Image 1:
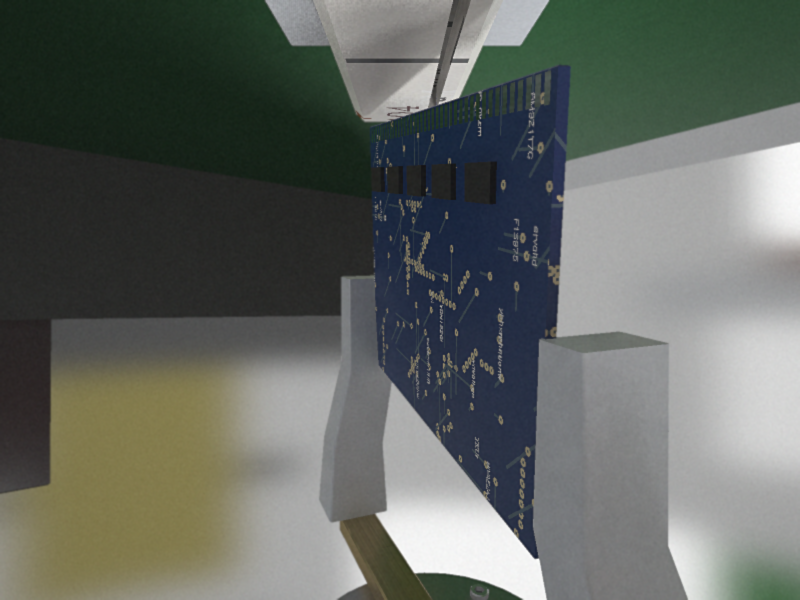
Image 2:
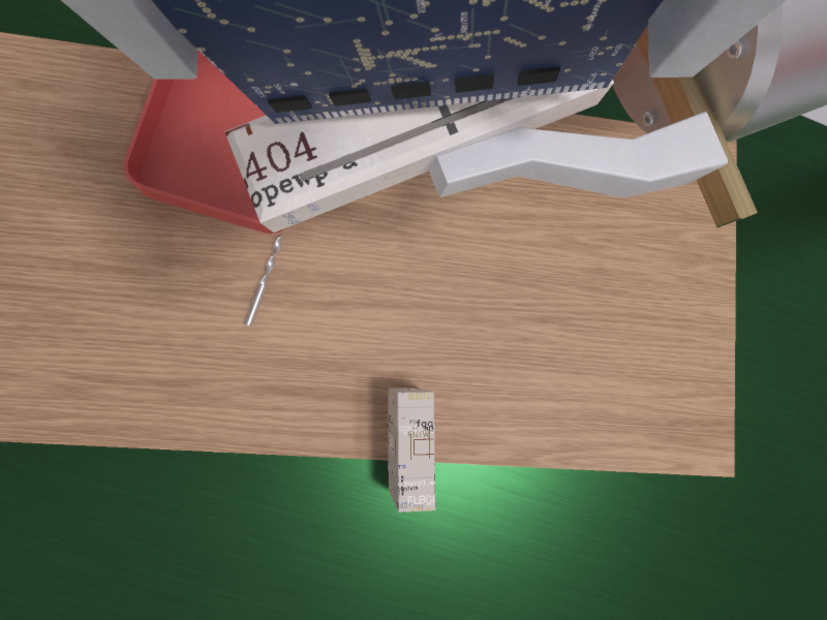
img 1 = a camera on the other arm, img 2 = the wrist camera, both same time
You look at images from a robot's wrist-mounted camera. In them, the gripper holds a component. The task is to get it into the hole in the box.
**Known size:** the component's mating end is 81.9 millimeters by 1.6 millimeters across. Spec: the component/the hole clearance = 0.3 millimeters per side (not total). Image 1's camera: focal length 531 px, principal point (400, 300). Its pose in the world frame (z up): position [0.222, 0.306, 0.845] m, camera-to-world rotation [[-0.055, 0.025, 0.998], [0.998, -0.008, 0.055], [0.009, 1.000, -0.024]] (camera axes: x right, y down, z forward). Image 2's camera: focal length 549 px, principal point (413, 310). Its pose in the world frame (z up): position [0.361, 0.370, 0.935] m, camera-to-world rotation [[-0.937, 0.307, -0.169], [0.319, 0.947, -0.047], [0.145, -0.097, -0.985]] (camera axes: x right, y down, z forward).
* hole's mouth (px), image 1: (445, 61)
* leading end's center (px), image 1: (431, 108)
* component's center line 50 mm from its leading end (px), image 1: (432, 367)
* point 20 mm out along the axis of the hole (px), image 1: (444, 177)
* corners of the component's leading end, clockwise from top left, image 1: (371, 126), (548, 67), (560, 67), (378, 126)
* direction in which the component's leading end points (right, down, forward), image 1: [-0.02, -0.97, -0.24]
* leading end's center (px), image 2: (436, 103)
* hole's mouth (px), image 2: (447, 119)
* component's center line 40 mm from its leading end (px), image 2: (424, 19)
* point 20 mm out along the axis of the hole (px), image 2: (452, 84)
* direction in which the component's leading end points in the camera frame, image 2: [0.09, -0.01, 1.00]
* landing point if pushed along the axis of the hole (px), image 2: (435, 115)
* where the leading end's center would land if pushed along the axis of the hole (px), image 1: (431, 65)
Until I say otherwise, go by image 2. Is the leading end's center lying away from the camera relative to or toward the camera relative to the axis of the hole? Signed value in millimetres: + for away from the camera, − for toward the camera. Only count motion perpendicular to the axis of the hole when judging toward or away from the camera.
1
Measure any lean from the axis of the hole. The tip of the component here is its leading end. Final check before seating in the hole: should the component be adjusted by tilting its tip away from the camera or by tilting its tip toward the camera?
It should be adjusted by tilting its tip 4° toward the camera.
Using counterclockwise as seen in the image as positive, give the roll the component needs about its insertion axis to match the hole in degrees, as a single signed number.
18
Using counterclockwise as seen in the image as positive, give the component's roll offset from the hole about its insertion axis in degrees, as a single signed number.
-18
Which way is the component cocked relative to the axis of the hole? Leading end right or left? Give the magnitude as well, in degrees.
right, 5°
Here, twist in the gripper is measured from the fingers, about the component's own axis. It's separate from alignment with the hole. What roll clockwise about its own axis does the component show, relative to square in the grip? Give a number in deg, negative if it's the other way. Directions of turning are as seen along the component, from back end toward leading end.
-4
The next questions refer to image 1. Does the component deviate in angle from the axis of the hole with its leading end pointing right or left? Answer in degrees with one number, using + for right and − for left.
-1
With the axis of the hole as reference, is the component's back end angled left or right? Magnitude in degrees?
right, 1°
